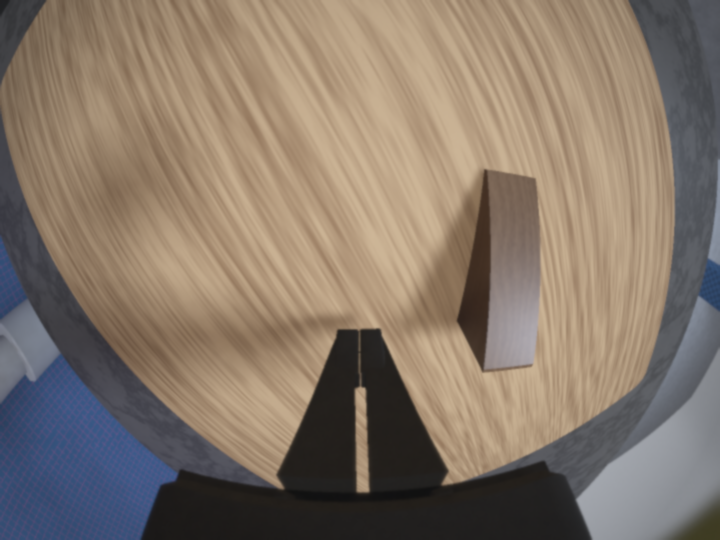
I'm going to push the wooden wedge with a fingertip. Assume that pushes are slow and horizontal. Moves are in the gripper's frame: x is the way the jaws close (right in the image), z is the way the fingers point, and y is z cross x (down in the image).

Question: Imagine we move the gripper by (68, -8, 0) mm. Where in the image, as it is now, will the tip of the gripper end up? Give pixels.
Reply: (504, 313)

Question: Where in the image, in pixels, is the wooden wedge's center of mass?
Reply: (502, 286)

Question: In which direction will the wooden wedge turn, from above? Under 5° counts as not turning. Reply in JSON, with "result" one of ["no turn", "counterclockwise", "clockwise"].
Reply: {"result": "counterclockwise"}

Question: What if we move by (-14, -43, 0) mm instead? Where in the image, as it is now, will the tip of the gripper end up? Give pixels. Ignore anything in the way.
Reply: (319, 243)

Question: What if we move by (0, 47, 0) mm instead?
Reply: (360, 402)

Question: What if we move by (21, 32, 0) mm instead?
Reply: (401, 382)
